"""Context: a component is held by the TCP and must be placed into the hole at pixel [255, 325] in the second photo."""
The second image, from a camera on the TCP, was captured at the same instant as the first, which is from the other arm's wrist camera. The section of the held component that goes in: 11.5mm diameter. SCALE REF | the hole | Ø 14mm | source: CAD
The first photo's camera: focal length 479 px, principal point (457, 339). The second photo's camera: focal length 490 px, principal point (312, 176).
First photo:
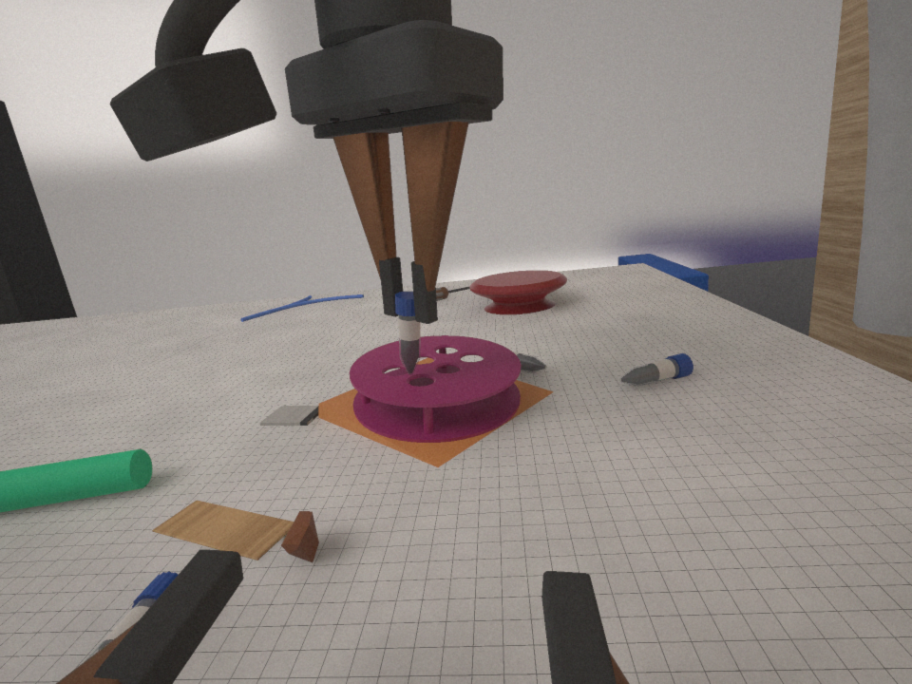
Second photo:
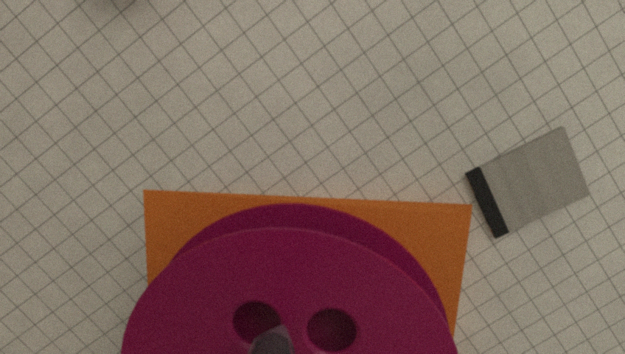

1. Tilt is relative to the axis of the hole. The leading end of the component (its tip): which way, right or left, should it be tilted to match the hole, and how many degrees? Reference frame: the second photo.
Left, 4°
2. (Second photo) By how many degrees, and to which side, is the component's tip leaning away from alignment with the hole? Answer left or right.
4 degrees, right
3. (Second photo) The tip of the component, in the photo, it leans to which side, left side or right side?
right
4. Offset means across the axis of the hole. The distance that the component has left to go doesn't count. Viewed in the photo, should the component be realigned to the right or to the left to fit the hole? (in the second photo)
Left
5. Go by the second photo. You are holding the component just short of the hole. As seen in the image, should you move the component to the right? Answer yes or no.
No
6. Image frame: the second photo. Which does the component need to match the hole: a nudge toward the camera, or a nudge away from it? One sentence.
It needs a nudge away from the camera.
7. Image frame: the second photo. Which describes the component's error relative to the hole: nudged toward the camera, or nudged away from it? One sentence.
It's nudged toward the camera.
